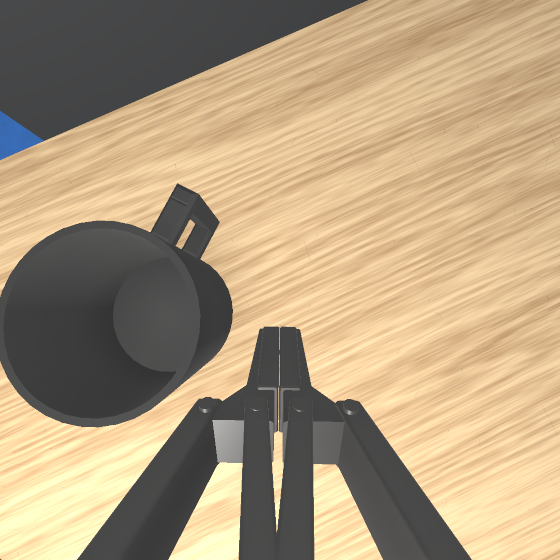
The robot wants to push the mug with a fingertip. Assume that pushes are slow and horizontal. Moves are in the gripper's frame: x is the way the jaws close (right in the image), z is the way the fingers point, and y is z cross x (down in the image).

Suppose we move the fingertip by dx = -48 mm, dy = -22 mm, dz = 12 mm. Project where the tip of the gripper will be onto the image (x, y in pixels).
(176, 289)

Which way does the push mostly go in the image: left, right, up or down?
left

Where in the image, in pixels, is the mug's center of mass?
(154, 306)

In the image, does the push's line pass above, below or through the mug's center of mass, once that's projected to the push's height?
Above it

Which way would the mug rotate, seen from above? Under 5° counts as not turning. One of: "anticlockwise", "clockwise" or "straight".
anticlockwise

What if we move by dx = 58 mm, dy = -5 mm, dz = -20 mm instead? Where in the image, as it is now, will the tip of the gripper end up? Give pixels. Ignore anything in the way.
(430, 370)
